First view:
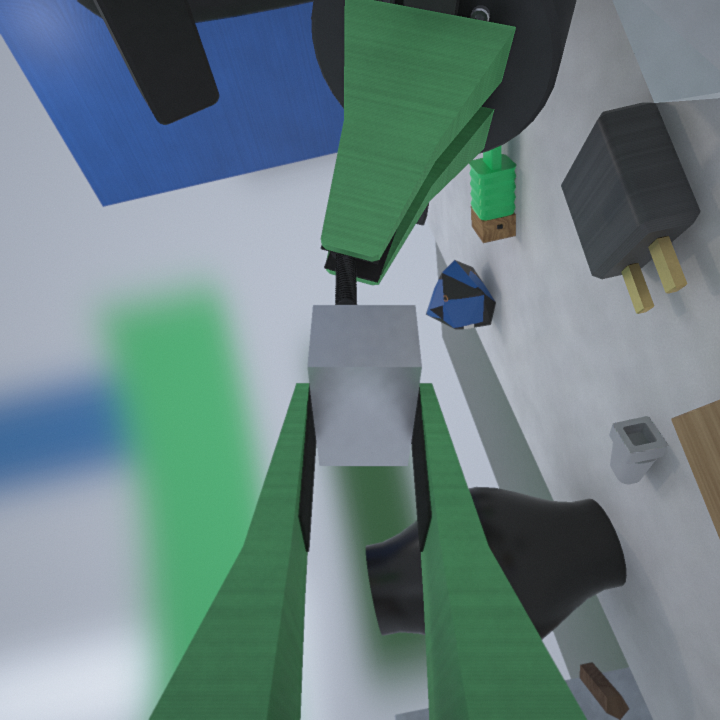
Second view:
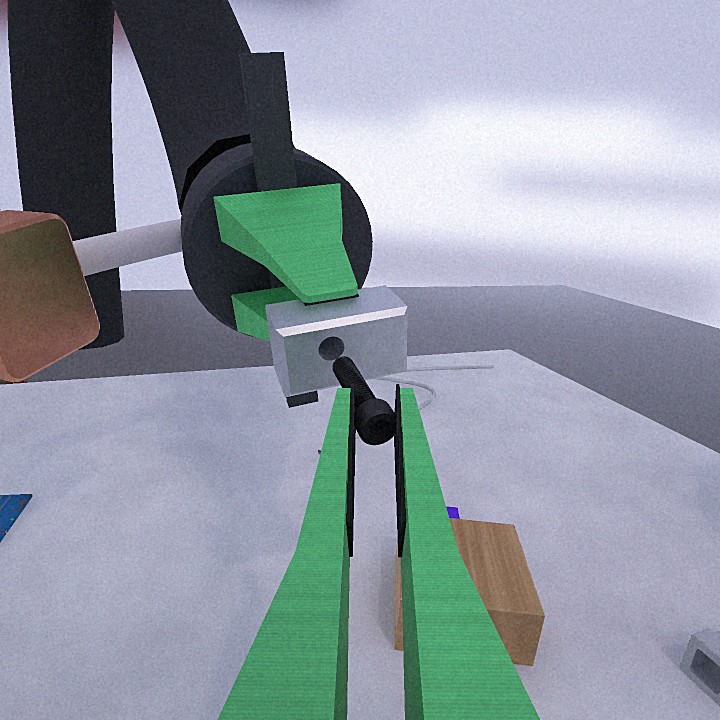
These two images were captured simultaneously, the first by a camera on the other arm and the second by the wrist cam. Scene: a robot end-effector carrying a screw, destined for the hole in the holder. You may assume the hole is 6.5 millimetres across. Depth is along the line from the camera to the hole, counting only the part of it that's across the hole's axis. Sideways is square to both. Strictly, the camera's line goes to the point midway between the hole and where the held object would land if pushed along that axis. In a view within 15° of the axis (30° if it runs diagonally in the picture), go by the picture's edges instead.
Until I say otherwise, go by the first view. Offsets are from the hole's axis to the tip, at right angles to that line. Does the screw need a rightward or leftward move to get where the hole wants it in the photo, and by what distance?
Rightward, 1 mm
